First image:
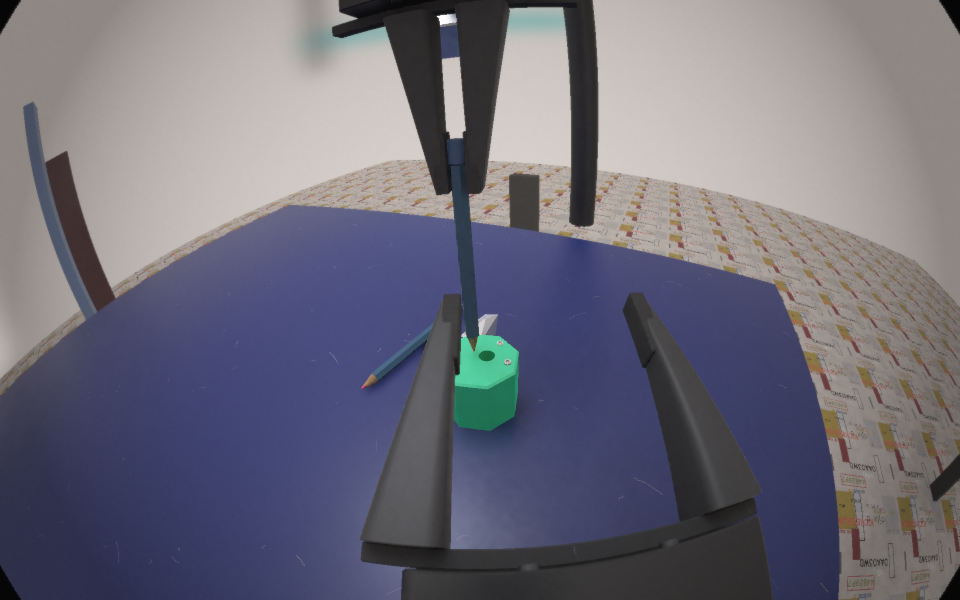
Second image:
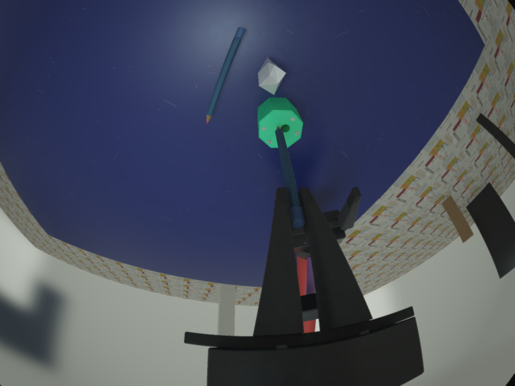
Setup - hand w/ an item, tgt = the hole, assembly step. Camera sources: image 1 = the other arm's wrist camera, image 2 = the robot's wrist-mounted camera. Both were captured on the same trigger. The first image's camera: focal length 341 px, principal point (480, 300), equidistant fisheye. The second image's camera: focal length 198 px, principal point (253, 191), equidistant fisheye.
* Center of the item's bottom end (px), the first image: (473, 351)
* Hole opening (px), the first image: (486, 355)
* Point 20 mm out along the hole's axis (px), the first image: (485, 330)
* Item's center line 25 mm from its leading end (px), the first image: (471, 319)
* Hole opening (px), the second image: (285, 128)
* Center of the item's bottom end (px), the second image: (277, 126)
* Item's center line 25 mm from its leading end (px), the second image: (280, 137)
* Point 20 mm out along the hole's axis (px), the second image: (288, 137)
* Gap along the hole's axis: 0 mm
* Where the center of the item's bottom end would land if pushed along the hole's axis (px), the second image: (277, 125)
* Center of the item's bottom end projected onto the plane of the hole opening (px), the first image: (474, 351)
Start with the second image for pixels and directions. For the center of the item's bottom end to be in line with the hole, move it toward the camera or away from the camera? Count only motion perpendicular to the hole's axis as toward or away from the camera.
Away
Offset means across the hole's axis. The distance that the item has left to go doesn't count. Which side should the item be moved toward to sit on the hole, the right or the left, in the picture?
right
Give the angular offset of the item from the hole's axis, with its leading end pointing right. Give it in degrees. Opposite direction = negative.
0
